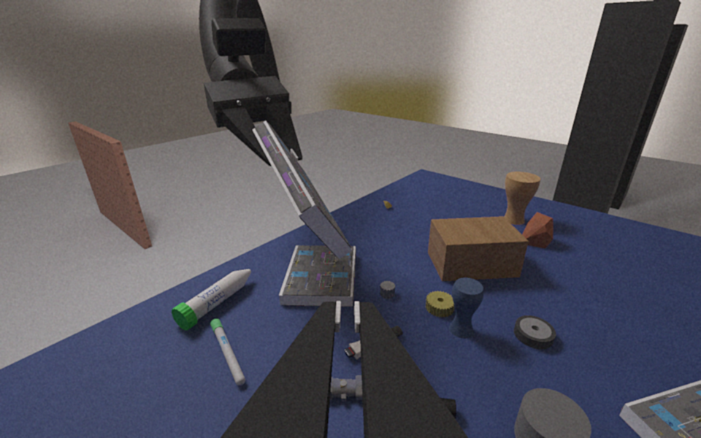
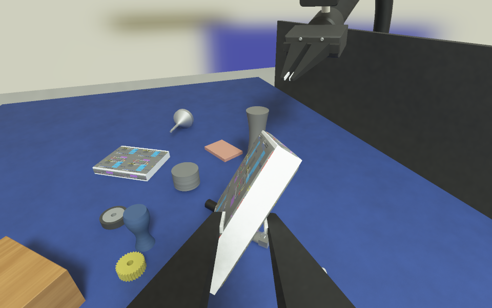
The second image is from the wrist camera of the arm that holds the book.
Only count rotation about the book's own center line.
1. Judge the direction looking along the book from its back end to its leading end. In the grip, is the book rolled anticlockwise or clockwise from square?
Clockwise
